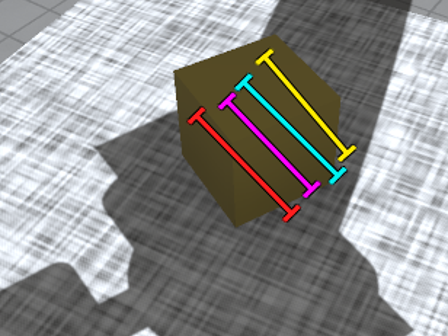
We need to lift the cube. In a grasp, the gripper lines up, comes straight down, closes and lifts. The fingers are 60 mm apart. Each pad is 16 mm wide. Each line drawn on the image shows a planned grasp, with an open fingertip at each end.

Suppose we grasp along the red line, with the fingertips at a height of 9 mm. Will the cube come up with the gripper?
Yes
